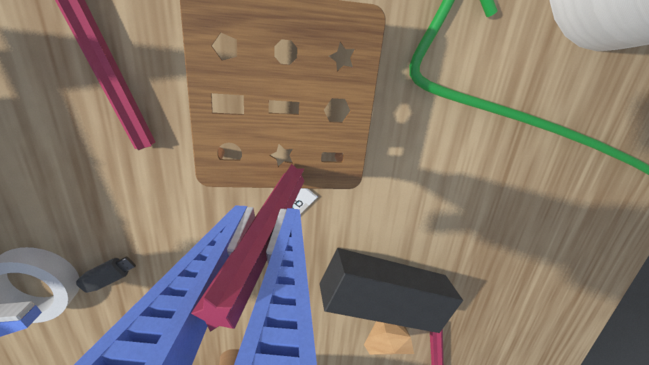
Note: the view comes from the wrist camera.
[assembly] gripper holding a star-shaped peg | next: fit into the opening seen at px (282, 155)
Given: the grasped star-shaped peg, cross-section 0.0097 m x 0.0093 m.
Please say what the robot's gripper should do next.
Swing the star-shaped peg's back end 15° to the right and 3° further from the camera, pivoting on its tip. Twist it 4° clockwise, as seen from its back end. Shift the star-shaped peg 5 mm to the left and 9 mm nearer to the camera. Then guide it straight in.
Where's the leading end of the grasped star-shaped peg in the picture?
(295, 174)
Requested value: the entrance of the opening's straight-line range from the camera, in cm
13.9 cm
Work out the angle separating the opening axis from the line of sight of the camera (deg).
21°
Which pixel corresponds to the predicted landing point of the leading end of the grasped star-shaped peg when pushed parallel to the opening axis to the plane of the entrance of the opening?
(295, 172)
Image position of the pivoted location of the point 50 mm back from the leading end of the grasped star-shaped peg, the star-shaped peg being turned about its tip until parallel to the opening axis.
(304, 240)
